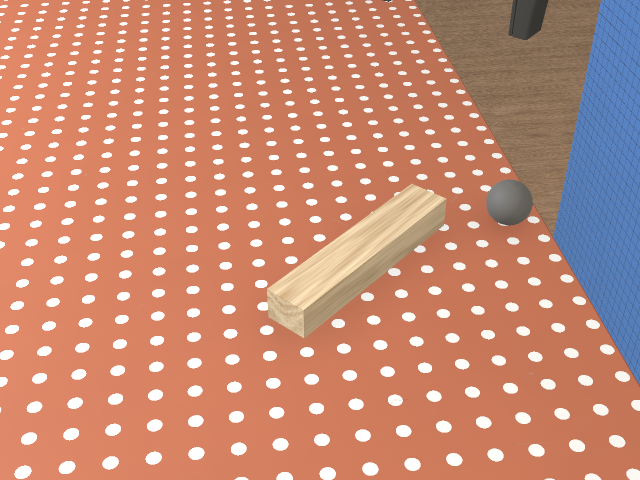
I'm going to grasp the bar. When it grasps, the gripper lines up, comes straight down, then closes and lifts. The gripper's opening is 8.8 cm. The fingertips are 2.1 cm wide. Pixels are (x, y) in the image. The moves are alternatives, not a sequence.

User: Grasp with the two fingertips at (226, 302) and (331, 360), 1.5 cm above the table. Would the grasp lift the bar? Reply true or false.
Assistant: false

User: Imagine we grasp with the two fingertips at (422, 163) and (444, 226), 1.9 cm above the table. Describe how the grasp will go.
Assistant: A finger catches its edge, and pushes it aside.

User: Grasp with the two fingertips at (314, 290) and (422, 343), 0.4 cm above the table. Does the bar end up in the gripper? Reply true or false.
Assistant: false

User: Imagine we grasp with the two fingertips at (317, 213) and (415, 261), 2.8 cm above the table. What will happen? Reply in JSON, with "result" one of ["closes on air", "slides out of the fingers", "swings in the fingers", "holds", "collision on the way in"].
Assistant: {"result": "closes on air"}

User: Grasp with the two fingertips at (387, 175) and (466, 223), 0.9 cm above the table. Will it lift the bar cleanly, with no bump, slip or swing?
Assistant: No

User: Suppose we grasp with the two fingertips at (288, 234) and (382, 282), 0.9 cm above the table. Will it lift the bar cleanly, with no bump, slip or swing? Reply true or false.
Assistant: true

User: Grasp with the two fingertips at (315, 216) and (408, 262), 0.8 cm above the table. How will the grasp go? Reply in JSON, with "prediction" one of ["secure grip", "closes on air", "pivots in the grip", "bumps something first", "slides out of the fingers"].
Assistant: {"prediction": "secure grip"}

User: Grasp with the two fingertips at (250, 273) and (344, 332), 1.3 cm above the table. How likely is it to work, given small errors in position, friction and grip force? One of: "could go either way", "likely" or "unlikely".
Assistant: likely

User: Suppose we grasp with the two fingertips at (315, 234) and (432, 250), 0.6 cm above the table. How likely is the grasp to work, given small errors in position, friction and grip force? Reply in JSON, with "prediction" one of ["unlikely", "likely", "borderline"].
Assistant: {"prediction": "likely"}

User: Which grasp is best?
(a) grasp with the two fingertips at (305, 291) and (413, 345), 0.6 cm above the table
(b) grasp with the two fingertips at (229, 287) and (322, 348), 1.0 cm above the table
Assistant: (b)
